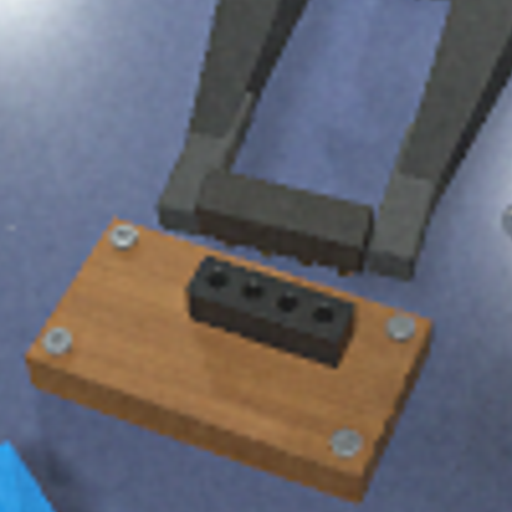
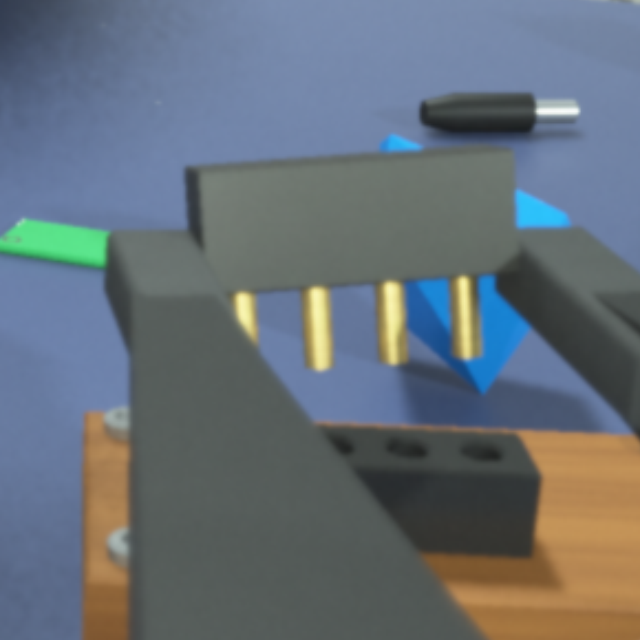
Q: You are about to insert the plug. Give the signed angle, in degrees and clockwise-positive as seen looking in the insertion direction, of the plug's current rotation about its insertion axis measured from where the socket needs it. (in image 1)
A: -7°
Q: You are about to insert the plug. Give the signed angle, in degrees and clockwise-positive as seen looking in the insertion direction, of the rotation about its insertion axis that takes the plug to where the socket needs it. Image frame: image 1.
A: +7°
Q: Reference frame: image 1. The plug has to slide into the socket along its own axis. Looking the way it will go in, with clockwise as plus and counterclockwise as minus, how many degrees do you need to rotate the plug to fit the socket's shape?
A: +7°
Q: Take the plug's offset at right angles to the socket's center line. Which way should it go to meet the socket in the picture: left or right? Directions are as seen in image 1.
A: Left
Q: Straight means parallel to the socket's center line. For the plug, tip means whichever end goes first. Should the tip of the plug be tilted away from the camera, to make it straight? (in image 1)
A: No
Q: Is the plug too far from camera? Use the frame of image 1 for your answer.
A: Yes
